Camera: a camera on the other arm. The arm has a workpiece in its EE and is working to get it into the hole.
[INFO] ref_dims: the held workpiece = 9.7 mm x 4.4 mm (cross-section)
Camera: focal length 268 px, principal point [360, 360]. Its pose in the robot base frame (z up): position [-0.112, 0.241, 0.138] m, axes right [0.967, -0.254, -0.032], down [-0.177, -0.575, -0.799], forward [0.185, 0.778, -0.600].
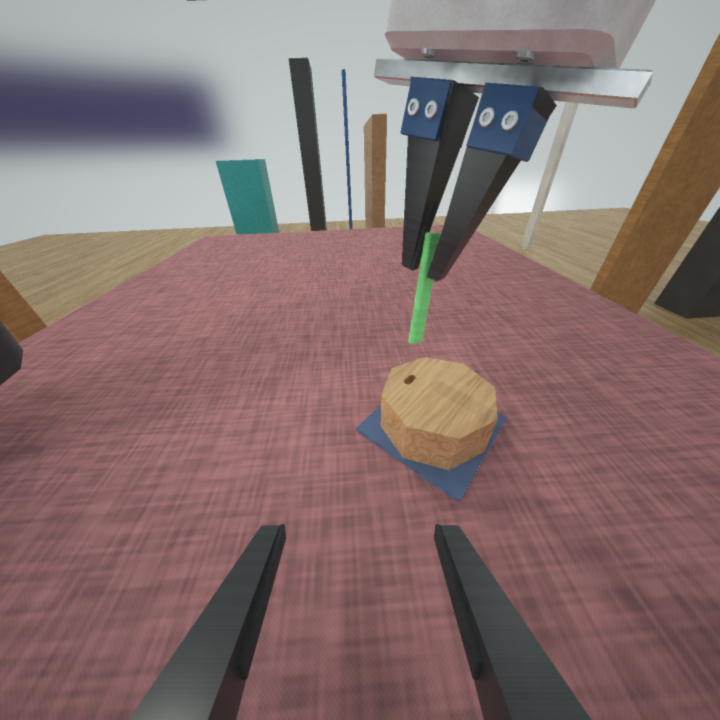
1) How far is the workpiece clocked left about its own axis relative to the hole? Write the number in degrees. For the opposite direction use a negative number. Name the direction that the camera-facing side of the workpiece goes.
15
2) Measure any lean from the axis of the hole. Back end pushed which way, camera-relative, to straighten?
Toward the camera.
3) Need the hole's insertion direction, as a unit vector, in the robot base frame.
[0.00, 0.00, -1.00]
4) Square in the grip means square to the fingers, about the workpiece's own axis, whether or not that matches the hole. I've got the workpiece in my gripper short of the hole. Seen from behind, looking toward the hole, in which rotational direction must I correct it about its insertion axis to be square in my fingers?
Counter-clockwise
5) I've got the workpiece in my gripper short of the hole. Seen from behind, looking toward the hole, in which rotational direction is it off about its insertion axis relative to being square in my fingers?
Clockwise
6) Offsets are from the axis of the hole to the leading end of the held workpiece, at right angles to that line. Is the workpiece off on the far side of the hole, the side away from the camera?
Yes
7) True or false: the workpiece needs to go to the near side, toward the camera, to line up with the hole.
True
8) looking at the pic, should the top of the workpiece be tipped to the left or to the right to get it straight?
left
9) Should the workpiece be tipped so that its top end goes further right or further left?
left
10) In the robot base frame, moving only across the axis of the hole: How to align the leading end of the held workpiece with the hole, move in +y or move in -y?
-y
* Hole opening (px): [410, 378]
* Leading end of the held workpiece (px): [415, 342]
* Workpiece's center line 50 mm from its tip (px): [430, 253]
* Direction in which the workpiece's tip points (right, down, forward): [-0.07, 0.89, 0.45]
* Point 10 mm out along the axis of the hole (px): [411, 366]
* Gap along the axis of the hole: 18.8 mm
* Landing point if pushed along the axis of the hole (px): [412, 366]
